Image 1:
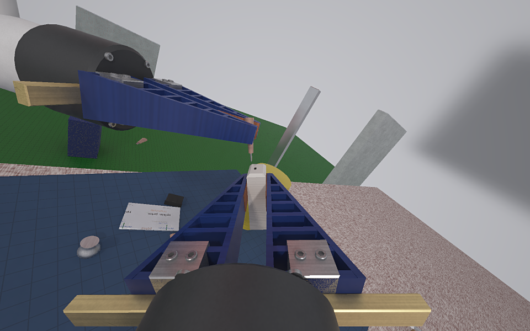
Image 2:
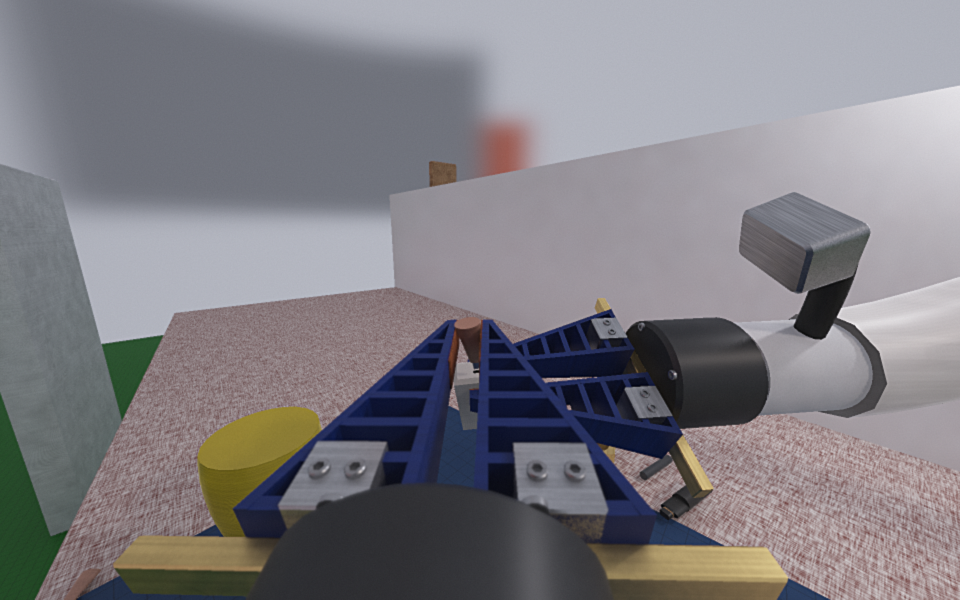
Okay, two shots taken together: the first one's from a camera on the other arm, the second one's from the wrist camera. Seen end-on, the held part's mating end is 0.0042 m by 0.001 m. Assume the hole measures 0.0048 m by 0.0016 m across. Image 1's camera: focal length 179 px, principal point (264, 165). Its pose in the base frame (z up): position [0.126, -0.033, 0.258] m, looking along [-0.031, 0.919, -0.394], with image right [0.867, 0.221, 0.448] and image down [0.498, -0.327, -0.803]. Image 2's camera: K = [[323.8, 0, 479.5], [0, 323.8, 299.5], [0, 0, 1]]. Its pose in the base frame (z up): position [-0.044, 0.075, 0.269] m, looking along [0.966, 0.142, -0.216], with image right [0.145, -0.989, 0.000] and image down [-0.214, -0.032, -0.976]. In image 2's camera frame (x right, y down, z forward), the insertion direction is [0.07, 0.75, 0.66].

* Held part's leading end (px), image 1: (251, 160)
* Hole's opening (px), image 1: (255, 168)
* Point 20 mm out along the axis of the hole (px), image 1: (254, 144)
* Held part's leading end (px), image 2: (477, 368)
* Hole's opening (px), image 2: (477, 371)
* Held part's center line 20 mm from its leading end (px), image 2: (471, 342)
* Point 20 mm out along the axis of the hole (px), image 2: (474, 347)
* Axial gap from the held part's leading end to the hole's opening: 6.8 mm
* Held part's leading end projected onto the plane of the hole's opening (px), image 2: (478, 375)
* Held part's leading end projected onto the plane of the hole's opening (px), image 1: (251, 168)
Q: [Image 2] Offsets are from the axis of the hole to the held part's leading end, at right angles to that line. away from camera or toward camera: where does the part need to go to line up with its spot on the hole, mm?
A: away from camera, 2.9 mm
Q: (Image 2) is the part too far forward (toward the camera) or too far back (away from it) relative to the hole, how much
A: too far forward, 2.9 mm
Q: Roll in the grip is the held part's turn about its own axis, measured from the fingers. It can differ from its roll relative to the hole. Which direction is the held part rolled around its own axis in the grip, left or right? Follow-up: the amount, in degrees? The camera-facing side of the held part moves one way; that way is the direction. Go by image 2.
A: Hard to tell from this view: somewhere between 6.0° left and 31.0° right. A closer look or another angle would help.
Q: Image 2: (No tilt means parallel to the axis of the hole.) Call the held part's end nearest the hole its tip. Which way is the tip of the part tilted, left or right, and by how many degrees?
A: Right, 3.5 degrees
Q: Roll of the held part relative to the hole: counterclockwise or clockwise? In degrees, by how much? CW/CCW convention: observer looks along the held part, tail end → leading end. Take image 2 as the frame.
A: Unclear from this view: somewhere between 30.0° clockwise and 7.0° counterclockwise. I'd look again from closer, or from another side.
